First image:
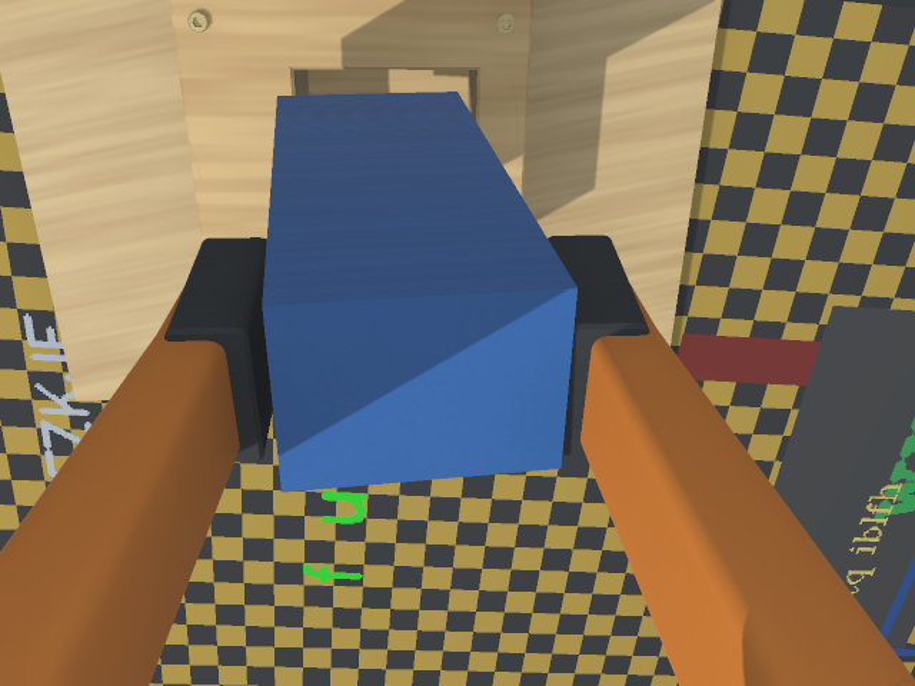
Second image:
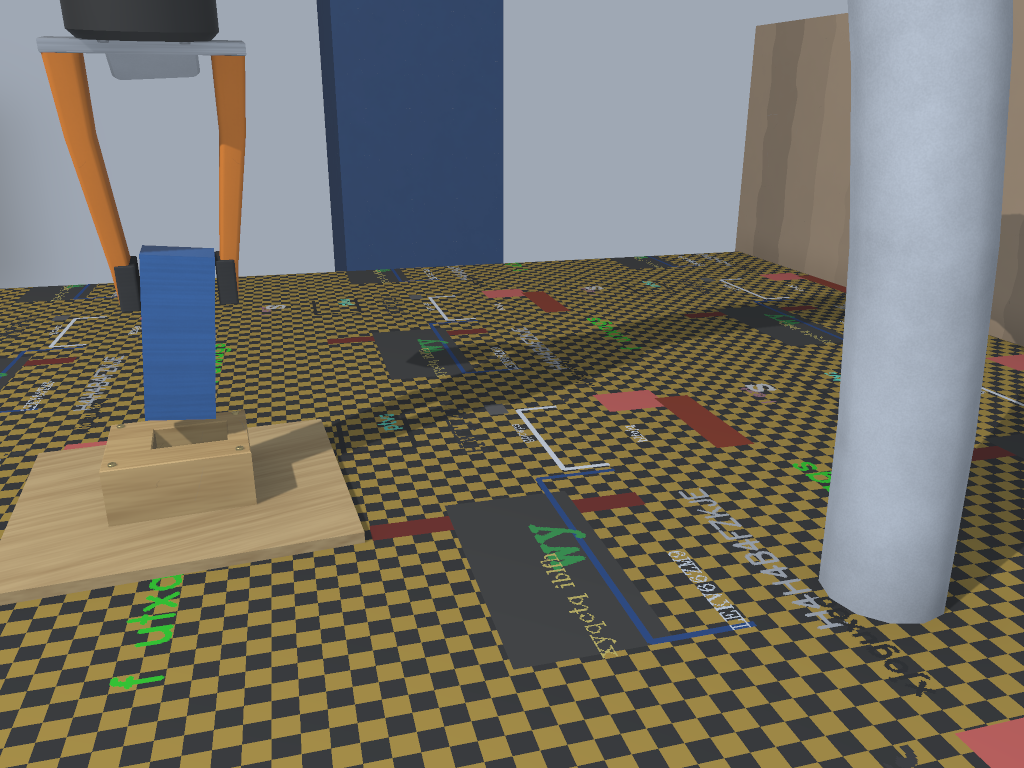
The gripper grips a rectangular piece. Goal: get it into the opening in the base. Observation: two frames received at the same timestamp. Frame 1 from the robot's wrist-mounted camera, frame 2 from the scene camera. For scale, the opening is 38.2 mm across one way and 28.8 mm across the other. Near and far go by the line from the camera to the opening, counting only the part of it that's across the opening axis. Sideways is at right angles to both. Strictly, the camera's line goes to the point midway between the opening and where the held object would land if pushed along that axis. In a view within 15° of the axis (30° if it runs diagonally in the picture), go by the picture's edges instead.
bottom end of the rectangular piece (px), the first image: (370, 157)
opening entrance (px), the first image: (387, 138)
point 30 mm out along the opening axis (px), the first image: (384, 184)
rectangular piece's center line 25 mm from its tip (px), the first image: (380, 201)
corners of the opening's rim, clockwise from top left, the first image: (293, 70), (477, 70), (474, 201), (302, 202)
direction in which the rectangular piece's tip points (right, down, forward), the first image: [-0.15, -0.49, 0.86]
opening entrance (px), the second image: (190, 434)
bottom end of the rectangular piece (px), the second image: (181, 411)
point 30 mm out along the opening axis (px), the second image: (183, 382)
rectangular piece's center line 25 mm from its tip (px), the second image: (180, 367)
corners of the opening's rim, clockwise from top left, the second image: (154, 429), (226, 420), (227, 439), (152, 448)
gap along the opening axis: 14.0 mm
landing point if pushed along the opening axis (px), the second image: (184, 434)
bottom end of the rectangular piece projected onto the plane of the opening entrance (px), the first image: (372, 138)
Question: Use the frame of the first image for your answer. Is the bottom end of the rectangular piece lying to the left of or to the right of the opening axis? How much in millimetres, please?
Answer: left, 3.1 mm
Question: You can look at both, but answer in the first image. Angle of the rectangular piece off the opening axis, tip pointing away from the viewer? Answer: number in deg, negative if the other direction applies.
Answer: 0
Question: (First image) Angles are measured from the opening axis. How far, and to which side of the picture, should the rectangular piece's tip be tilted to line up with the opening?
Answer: 6° to the right
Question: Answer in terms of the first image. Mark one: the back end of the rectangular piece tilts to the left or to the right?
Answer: right
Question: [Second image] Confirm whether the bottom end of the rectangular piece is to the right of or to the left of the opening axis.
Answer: left
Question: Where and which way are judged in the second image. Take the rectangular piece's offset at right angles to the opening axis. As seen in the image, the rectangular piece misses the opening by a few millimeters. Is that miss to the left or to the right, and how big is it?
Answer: To the left, 3.1 mm
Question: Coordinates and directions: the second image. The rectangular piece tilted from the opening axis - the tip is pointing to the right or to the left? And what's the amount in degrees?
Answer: left, 6°
